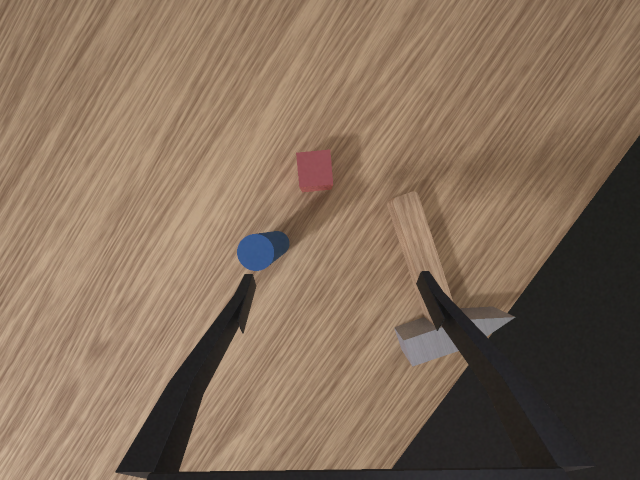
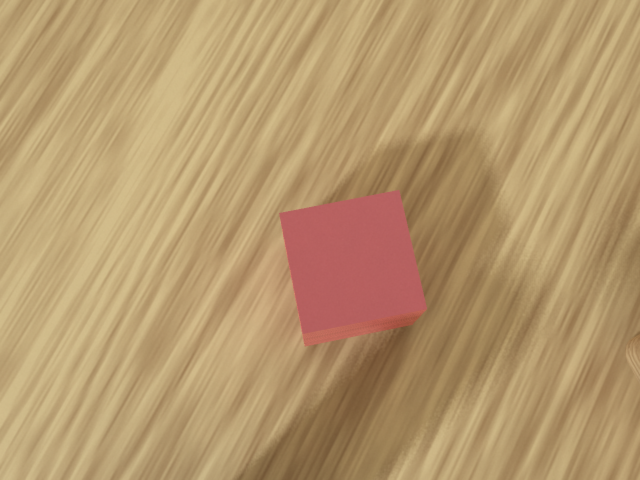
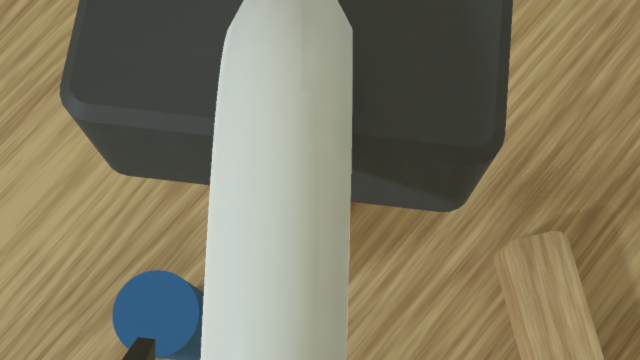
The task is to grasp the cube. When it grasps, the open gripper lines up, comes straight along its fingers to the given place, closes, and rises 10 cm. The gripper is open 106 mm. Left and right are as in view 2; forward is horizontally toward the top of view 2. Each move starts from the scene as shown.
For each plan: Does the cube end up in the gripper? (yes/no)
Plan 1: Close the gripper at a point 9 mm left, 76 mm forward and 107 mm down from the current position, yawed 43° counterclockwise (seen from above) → no
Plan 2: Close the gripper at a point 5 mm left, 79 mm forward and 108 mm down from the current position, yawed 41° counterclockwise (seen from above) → no
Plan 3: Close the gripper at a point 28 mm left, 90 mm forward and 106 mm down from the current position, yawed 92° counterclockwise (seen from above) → yes
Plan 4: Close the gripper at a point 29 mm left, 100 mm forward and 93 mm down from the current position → yes
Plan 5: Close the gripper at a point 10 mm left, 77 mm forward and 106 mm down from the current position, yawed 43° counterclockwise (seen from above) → no
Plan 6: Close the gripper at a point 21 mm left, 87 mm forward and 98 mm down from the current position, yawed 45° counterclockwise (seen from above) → yes
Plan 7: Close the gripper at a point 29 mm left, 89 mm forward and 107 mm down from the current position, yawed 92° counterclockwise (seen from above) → yes
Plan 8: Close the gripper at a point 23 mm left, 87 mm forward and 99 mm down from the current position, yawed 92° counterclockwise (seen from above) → yes
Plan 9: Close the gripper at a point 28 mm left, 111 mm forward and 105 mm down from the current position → yes
